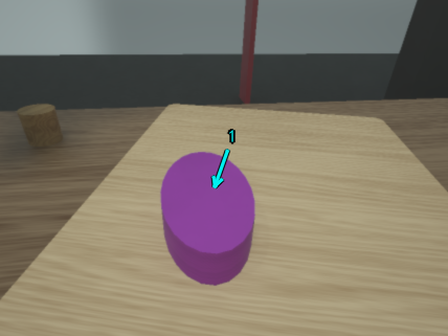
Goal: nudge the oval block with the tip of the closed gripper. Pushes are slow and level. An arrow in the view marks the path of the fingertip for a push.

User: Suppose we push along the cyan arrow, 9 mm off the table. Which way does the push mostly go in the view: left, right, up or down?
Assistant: down

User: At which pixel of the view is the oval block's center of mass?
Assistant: [206, 205]

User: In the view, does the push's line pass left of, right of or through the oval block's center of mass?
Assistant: Through it

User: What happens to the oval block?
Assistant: It slides along with almost no turn.
